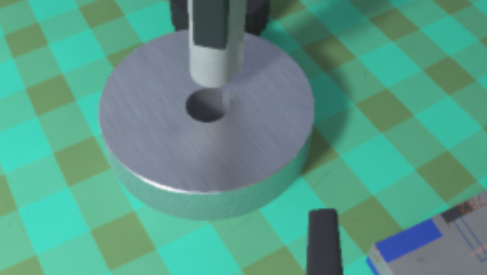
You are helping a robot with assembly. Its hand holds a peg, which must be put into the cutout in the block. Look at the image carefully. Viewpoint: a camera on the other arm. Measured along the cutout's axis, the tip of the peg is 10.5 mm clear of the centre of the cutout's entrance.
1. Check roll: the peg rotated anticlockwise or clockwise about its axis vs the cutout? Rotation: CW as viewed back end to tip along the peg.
clockwise
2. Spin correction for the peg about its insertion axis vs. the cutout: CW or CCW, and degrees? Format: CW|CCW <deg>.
CCW 24
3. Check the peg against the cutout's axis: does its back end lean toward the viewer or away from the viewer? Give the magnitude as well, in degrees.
4° toward
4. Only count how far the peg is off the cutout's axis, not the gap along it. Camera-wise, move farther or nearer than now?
Nearer
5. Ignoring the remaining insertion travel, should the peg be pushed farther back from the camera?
No.
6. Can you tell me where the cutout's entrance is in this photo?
[207, 105]
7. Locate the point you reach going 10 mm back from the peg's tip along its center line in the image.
[212, 57]
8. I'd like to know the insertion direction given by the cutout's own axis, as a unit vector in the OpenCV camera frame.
[-0.05, 0.70, 0.71]
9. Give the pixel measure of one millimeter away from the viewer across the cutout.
1.7
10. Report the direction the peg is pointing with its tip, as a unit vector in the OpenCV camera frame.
[-0.09, 0.65, 0.75]
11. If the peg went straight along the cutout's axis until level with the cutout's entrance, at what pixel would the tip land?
[212, 87]
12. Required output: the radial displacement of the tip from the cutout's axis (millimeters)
11
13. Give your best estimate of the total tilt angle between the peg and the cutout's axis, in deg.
4
